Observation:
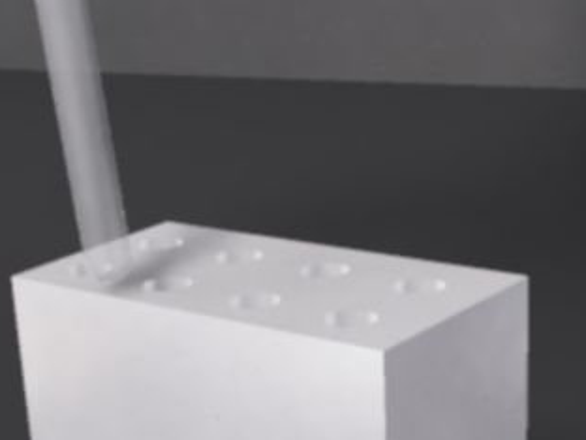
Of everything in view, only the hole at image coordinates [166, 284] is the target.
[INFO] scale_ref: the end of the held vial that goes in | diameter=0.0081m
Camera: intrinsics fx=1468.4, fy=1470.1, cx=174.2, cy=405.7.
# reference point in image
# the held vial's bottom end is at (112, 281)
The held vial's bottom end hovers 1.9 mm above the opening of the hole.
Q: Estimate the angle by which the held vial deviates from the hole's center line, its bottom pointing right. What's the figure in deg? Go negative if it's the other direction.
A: +5
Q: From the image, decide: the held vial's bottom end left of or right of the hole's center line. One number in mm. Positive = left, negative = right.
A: +9.5
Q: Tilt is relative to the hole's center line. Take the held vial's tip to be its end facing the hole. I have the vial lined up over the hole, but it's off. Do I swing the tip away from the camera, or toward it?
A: Toward the camera.
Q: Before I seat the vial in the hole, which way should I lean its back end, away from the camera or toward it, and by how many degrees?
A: Away from the camera, by 5 degrees.
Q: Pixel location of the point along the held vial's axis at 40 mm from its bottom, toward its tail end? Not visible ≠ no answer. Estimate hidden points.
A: (71, 56)
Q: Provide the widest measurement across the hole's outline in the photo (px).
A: 50 px
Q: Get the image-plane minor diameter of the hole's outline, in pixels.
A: 14 px
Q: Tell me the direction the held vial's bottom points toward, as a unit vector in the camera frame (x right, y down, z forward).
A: [0.15, 0.89, 0.44]
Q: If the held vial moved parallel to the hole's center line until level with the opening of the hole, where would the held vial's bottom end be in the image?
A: (113, 291)
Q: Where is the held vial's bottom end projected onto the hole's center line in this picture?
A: (165, 274)
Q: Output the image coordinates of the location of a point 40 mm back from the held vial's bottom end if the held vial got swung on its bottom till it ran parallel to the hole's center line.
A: (90, 50)
